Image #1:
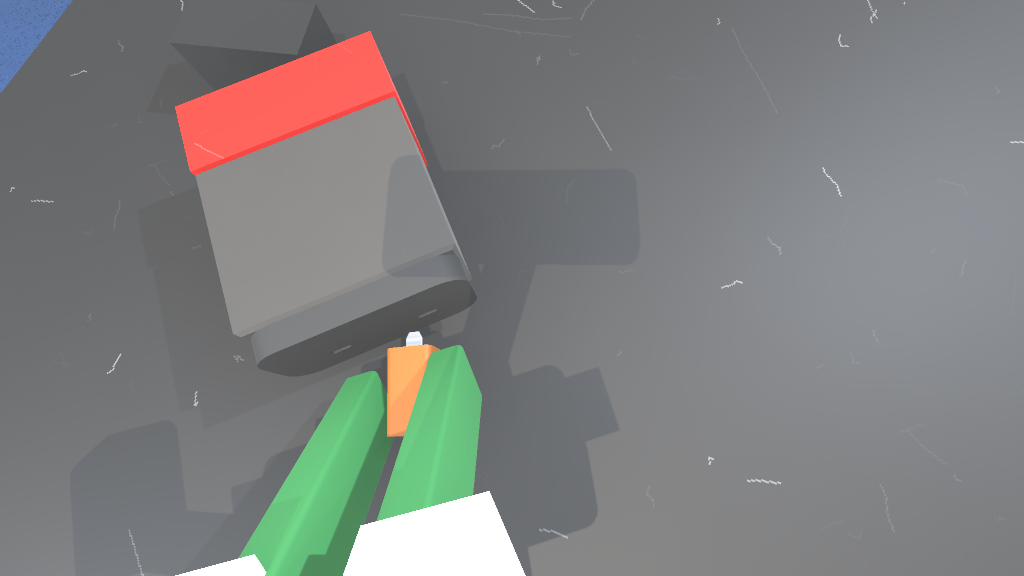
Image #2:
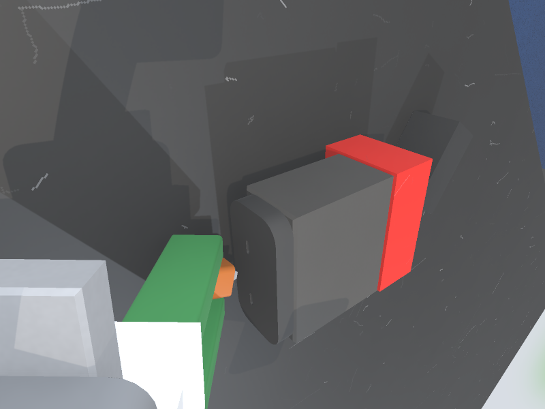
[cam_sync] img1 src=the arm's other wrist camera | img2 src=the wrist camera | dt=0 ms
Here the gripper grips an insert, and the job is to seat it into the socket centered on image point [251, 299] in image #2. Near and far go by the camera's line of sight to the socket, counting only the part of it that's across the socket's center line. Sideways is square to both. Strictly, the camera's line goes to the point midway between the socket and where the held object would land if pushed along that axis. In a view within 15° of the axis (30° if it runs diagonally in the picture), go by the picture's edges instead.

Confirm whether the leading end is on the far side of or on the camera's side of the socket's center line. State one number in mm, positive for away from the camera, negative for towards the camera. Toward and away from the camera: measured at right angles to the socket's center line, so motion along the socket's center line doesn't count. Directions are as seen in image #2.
+1.3
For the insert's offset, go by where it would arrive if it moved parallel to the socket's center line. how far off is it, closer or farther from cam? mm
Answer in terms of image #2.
farther, 1.3 mm
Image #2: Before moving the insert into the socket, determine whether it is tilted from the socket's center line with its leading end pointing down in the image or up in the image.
Down
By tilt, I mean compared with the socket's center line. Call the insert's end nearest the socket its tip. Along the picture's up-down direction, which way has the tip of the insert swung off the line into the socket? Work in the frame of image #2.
Downward
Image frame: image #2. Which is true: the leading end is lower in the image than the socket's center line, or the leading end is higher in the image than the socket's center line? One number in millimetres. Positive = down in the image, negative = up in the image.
-10.1
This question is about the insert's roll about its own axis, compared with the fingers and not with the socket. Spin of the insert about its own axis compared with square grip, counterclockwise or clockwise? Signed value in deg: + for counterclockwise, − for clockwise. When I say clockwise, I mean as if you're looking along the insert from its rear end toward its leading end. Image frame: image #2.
0
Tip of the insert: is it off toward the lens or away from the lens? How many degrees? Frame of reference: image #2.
Away from the lens, 13°
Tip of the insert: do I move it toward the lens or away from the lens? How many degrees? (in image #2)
Toward the lens, 13°
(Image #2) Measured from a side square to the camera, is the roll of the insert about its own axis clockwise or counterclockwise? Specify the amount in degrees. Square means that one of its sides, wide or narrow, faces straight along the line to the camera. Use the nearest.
Unclear from this view: somewhere between 58° clockwise and 20° clockwise. I'd look again from closer, or from another side.
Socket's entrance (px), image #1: [427, 313]
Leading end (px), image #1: [414, 332]
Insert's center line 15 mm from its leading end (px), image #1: [414, 389]
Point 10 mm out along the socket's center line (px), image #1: [440, 349]
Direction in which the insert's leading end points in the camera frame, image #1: [-0.06, -0.96, 0.29]
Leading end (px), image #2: [236, 275]
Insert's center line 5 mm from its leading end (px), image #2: [225, 276]
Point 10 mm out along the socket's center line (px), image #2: [227, 312]
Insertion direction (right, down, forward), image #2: [0.80, -0.31, 0.51]
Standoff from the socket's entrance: 0.6 mm
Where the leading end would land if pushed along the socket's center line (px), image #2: [238, 274]
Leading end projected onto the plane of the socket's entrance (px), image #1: [413, 330]
